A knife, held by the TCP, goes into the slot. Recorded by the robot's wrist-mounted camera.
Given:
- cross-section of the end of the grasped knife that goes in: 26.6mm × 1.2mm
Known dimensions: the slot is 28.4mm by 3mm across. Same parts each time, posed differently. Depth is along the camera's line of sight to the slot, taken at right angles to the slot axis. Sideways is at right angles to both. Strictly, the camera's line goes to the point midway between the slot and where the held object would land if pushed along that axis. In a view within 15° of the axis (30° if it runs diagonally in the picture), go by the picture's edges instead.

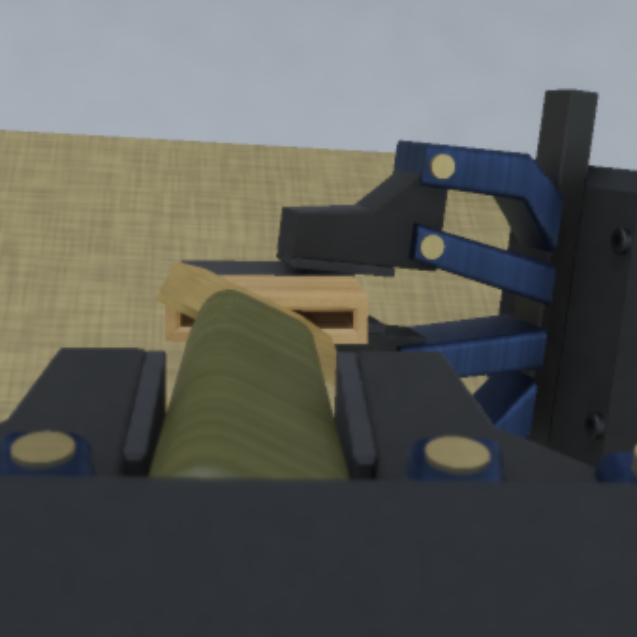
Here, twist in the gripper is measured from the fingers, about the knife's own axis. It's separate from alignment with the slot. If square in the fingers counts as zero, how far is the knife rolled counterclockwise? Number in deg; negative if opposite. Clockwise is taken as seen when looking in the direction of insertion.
-25.3
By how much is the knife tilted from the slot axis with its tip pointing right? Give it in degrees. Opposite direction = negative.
0.0
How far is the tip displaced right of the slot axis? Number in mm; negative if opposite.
-2
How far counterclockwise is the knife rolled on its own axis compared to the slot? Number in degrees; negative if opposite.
-25.3
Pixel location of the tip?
[251, 293]

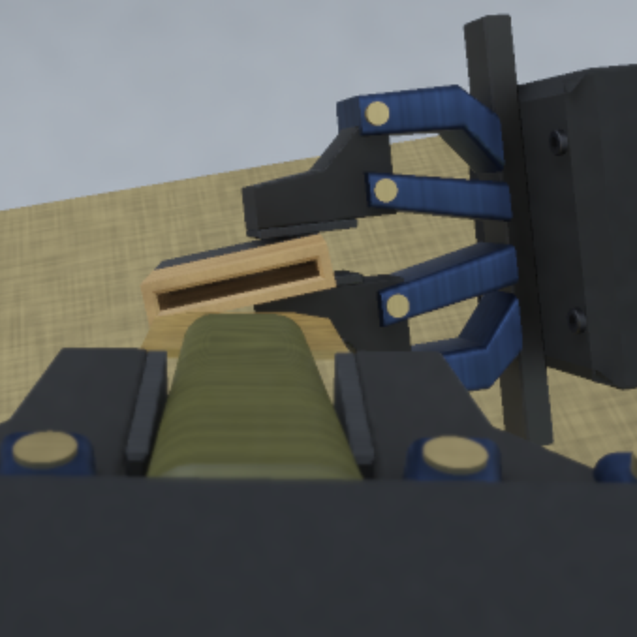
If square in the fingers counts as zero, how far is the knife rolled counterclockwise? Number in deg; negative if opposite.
0.0
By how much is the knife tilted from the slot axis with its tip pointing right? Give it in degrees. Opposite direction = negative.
-1.6
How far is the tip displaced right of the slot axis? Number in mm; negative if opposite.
1
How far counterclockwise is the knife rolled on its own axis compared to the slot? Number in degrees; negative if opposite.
-13.2
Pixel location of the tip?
[241, 314]

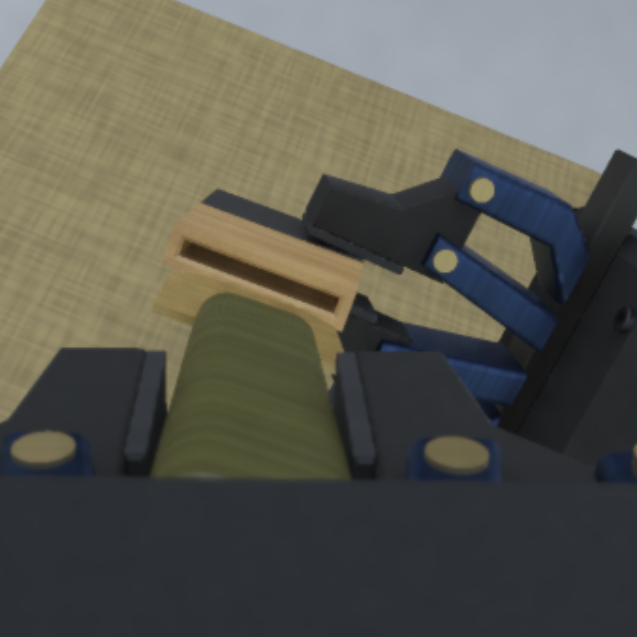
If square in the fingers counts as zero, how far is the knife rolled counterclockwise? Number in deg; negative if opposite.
-18.4
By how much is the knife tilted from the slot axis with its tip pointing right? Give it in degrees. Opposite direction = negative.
-4.9
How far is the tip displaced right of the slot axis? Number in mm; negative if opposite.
1
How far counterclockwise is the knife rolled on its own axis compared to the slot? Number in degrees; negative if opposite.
0.4
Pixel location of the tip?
[251, 293]

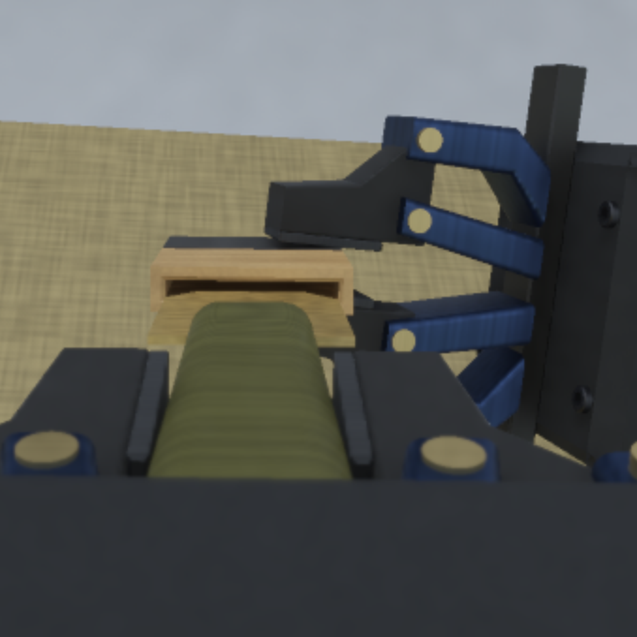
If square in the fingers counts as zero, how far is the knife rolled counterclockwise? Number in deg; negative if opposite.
0.0
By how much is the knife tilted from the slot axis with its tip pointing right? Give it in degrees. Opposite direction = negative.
0.0
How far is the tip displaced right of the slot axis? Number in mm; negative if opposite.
0
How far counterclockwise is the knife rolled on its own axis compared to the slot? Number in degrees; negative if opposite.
0.0
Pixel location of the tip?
[251, 293]

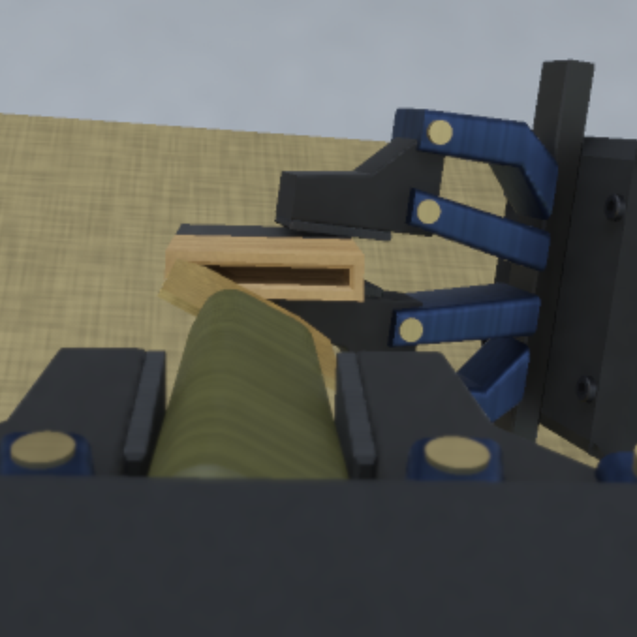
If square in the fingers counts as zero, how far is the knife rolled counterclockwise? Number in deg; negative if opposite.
-27.7
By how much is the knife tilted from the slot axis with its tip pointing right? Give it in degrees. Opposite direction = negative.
0.0
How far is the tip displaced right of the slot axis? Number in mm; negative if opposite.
-2
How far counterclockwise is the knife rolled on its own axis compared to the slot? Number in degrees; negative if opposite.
-26.9
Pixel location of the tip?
[251, 293]

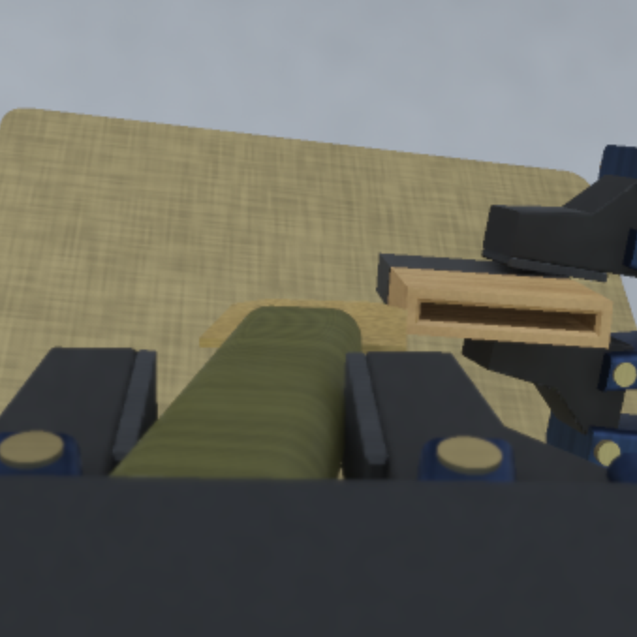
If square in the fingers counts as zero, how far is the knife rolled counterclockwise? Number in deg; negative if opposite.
-0.1
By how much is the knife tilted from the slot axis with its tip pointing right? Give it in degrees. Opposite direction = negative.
8.0
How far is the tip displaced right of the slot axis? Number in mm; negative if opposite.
-30
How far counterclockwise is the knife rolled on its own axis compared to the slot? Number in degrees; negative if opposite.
3.3
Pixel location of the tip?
[323, 302]

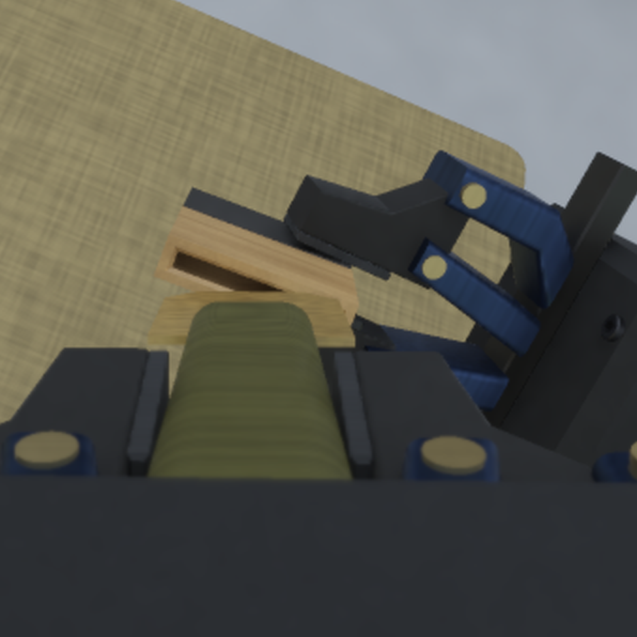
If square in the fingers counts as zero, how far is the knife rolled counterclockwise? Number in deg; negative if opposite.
0.0
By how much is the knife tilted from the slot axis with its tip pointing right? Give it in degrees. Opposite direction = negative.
-1.2
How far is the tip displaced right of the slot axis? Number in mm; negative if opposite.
-1
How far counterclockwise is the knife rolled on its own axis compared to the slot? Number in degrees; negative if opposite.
20.1
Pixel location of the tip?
[251, 293]

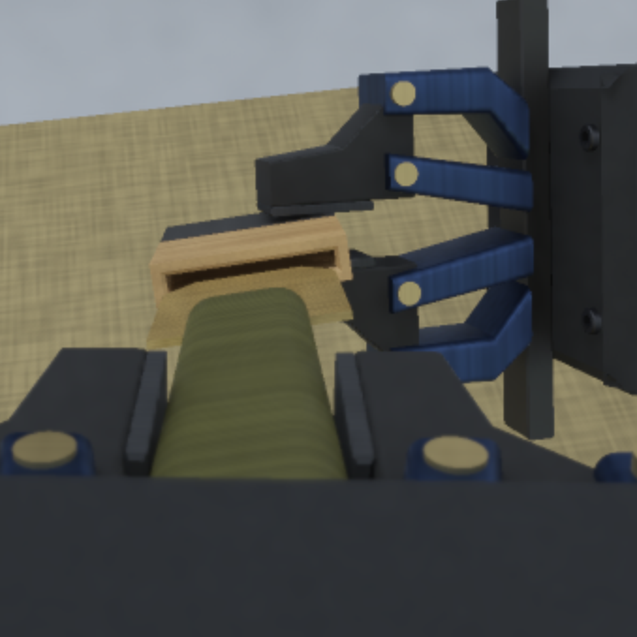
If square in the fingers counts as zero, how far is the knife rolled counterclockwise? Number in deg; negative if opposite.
9.4
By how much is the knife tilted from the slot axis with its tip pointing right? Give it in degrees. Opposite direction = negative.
0.1
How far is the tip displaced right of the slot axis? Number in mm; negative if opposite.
0
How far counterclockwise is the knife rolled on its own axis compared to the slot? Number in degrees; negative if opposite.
0.0
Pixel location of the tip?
[249, 276]
